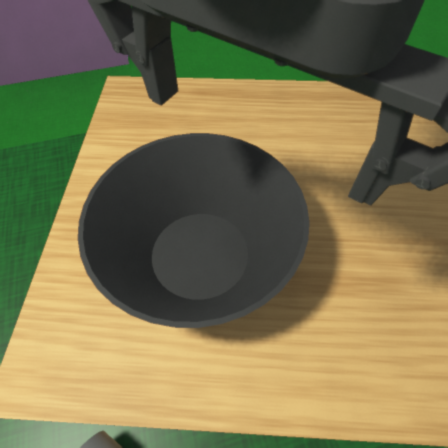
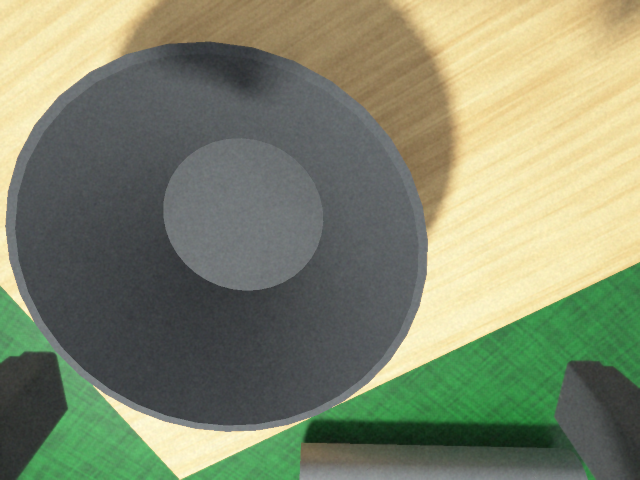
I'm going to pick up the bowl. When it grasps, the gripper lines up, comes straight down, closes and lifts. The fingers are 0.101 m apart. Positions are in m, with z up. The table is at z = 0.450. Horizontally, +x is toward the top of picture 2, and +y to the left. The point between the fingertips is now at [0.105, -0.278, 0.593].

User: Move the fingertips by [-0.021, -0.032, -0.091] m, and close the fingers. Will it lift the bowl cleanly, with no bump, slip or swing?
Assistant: No.
